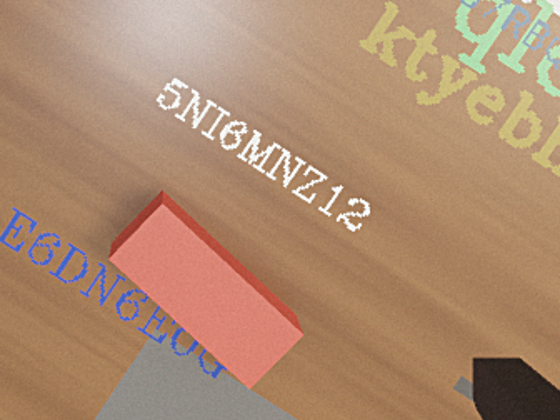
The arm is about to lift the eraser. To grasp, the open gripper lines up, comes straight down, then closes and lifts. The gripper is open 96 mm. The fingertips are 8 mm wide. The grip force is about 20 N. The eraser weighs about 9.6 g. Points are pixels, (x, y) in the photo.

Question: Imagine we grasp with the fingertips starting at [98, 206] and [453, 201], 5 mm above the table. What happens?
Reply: A finger catches its edge, and pushes it aside.
